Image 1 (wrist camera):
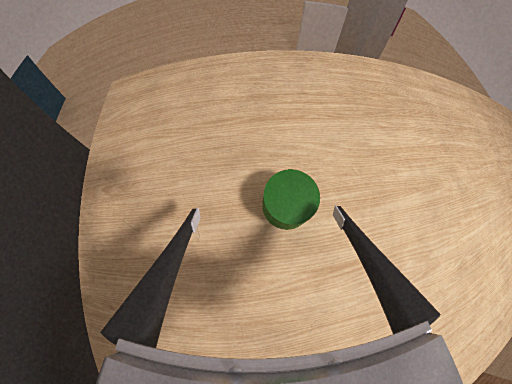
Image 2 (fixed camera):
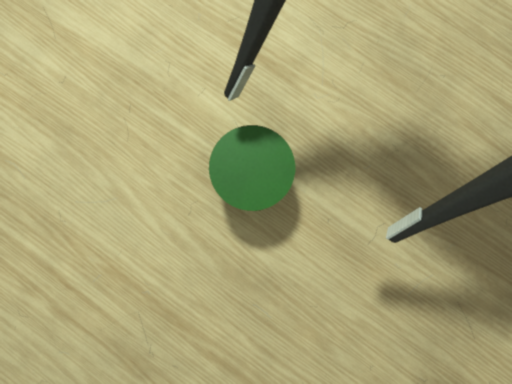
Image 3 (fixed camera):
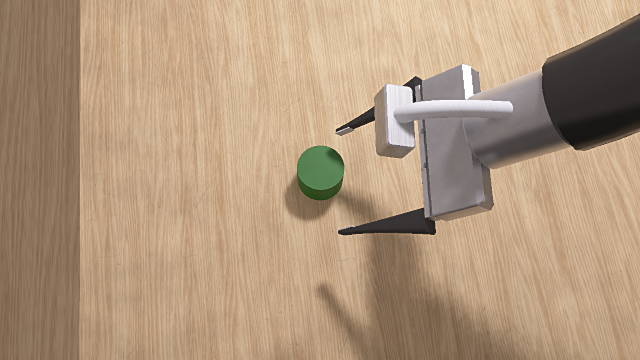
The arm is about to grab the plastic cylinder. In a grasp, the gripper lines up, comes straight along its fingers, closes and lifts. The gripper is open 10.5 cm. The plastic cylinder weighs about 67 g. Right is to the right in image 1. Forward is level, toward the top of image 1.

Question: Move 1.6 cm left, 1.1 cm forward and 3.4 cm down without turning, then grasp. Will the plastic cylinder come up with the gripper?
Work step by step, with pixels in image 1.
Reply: Open fingertips: [193, 208] and [303, 207]
Their height above the table: 2.3 cm
Way in: a finger hits the plastic cylinder at [308, 219].
Answer: No.
